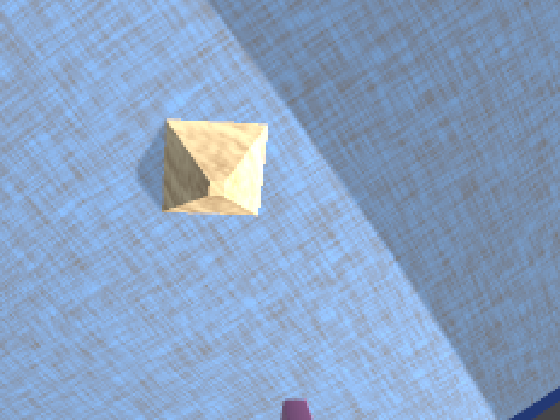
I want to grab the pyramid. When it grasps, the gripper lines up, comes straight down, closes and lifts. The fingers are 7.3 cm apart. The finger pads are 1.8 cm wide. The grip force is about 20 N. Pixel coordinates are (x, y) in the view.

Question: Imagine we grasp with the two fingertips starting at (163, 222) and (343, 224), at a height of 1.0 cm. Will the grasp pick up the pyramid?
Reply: No.
